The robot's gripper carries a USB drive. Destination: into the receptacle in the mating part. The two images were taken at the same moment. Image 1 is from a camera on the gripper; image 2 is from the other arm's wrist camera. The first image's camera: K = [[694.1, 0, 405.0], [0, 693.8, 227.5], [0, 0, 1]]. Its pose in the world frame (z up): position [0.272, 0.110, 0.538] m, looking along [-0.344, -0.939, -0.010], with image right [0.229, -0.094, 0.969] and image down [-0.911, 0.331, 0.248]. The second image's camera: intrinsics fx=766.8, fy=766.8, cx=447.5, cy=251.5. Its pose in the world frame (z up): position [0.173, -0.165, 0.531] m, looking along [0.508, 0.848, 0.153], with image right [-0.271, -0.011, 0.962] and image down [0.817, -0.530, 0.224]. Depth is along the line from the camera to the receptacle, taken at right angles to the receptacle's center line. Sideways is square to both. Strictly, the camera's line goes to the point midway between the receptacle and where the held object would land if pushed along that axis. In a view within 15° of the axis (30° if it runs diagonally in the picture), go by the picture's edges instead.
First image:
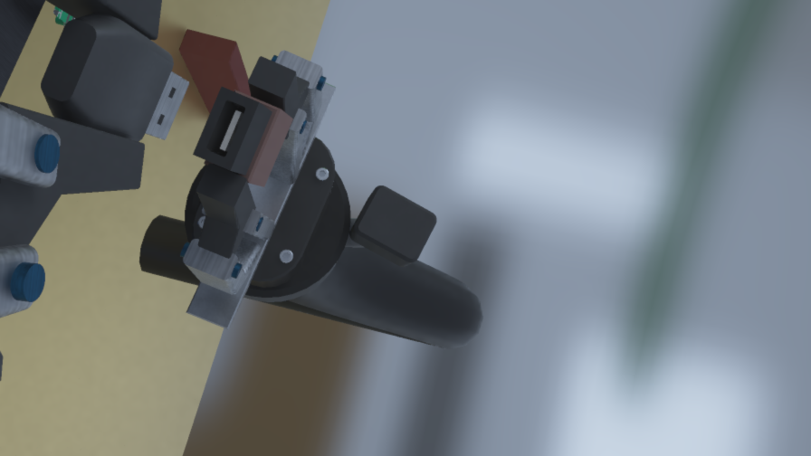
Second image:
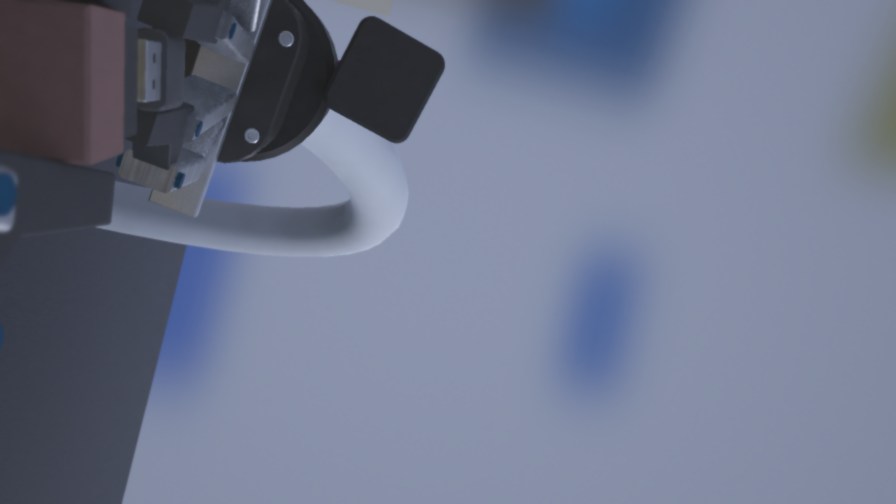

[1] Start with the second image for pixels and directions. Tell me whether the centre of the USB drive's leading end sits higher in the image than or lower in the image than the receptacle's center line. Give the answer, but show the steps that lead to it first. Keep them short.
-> Leading end at (135, 70), receptacle at (106, 78)
Gap along the axis ≈ 27.9 mm
Pushed straight in, it lands at (89, 70)
Its miss has a component of 9.2 px up in the image
Scale that way ≈ 6.38 px/mm
Offset = 9.2 / 6.38 = 1.4 mm
Final answer: higher

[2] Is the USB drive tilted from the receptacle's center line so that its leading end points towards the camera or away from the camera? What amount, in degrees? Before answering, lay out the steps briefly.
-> Leading end at (135, 70)
30 mm back along its center line: (168, 70)
If it were straight, that would be at (168, 70)
The difference has a component of 0.1 px away from the camera
At about 4.42 px/mm, that's 0.1 / 4.42 = 0.0 mm
Its back end leans asin(0.0 / 30) = 0° that way
Final answer: 0°

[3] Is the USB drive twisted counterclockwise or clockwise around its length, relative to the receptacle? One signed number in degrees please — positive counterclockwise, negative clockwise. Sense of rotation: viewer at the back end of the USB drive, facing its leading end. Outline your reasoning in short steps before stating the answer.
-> Across its leading end, its midline runs from (134, 101) to (135, 38)
Matched to the receptacle, that would run from (134, 101) to (135, 38)
So it's rolled about 0°
Final answer: 0

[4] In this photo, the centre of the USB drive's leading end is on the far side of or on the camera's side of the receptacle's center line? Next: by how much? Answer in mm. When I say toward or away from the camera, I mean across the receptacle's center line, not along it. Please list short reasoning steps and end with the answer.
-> The second image: leading end at (135, 70), receptacle at (106, 78)
The first image: leading end at (167, 107), receptacle at (225, 128)
Let g be the gap along the axis, d the offset away from the second image's camera, and s the offset downward in the second image
s ≈ -1.4 mm
In the second image it looks 5.4 mm out along the axis: 0.28 g - 0.96 d - 0.02 s = 5.4
In the first image it looks 11.3 mm out along the axis: 0.32 g + 0.95 d - 0.06 s = 11.3
Solving: g = 27.7 mm, d = 2.5 mm
Final answer: far side, 2.5 mm

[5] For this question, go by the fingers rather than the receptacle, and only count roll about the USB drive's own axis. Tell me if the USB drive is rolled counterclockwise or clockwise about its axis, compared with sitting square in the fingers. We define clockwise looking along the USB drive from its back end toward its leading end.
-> clockwise
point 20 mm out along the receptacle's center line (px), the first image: (196, 113)
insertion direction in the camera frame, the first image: [0.04, 0.00, 1.00]
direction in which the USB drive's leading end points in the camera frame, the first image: [0.04, 0.01, 1.00]
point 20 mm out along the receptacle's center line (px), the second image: (138, 77)
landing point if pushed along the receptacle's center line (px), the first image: (213, 128)
